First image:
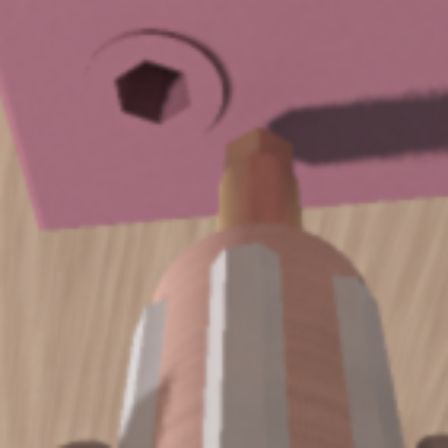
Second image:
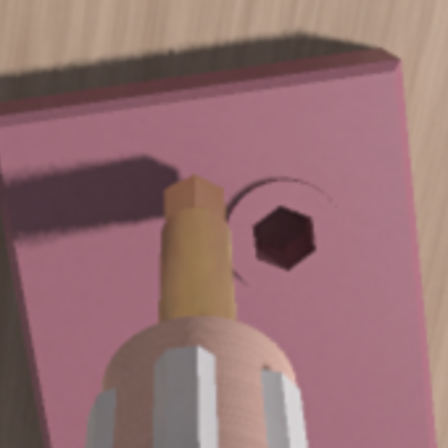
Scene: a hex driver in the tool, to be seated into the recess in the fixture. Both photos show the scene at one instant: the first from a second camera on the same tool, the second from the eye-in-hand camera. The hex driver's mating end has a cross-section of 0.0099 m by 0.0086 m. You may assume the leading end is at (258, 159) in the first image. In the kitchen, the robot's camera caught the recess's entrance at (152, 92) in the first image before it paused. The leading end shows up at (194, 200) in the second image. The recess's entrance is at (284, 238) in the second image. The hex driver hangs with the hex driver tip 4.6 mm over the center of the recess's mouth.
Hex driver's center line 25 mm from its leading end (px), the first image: (260, 244)
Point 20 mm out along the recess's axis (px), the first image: (139, 194)
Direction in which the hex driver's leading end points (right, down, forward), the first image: [0.00, -0.27, 0.96]
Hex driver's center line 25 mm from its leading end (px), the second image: (196, 300)
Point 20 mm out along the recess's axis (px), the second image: (300, 277)
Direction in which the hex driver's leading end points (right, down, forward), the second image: [0.00, -0.52, 0.85]
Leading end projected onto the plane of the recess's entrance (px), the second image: (193, 193)
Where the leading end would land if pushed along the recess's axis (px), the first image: (259, 137)
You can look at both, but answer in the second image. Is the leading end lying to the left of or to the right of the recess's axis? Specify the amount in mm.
11 mm left
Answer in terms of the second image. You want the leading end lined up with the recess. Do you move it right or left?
Right
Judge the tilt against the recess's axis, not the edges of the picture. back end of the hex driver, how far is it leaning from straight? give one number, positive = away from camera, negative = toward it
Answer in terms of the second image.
+16.2°
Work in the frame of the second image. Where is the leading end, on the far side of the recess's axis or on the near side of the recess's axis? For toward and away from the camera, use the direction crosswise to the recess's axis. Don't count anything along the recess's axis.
Near side
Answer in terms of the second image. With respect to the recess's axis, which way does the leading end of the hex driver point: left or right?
Right
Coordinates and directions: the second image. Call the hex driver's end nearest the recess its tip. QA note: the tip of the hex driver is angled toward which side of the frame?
Right
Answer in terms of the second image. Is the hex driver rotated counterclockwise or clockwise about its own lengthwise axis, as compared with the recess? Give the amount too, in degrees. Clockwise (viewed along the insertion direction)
6.3° clockwise
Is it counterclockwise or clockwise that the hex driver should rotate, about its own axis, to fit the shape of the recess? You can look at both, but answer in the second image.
Counterclockwise
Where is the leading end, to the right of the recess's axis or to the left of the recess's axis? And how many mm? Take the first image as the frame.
14 mm right
